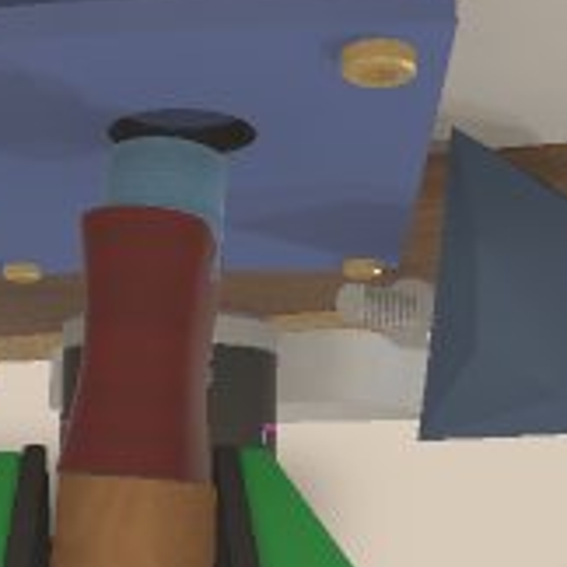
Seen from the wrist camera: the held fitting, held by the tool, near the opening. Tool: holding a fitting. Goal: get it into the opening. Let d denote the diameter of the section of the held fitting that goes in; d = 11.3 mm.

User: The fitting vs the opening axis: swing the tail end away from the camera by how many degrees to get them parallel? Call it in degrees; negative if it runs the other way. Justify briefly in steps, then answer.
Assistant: If it were straight, the fitting would be seen about 73° from end-on
It's seen about 69° from end-on
Its tail end leans 73 - 69 = 4° nearer to the camera, so its tip points further from the camera
Answer: 4
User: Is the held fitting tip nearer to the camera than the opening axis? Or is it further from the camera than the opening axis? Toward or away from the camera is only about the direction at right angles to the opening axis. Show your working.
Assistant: Tip at (166, 158), opening at (181, 134)
Gap along the axis ≈ 1.8 mm
Pushed straight in, it lands at (166, 140)
Its miss has a component of 6.4 px further from the camera
Scale that way ≈ 3.43 px/mm
Offset = 6.4 / 3.43 = 1.9 mm
Answer: Further
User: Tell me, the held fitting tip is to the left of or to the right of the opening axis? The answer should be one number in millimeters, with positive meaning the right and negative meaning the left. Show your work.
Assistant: Tip at (166, 158), opening at (181, 134)
Gap along the axis ≈ 1.8 mm
Pushed straight in, it lands at (166, 140)
Its miss has a component of 15.4 px to the left
Scale that way ≈ 10.75 px/mm
Offset = 15.4 / 10.75 = 1.4 mm
Answer: -1.4
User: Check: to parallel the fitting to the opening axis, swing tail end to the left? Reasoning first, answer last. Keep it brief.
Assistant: Tip at (166, 158)
30 mm back along its center line: (139, 482)
If it were straight, that would be at (158, 484)
The difference has a component of 19.4 px to the left
At about 11.36 px/mm, that's 19.4 / 11.36 = 1.7 mm
Its tail end leans asin(1.7 / 30) = 3° that way, so its tip points to the right
Answer: No
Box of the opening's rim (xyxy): [112, 110, 251, 155]
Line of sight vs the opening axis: 71°
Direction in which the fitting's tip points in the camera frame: [0.08, -0.97, 0.23]
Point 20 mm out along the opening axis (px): (178, 350)
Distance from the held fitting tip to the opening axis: 2.3 mm
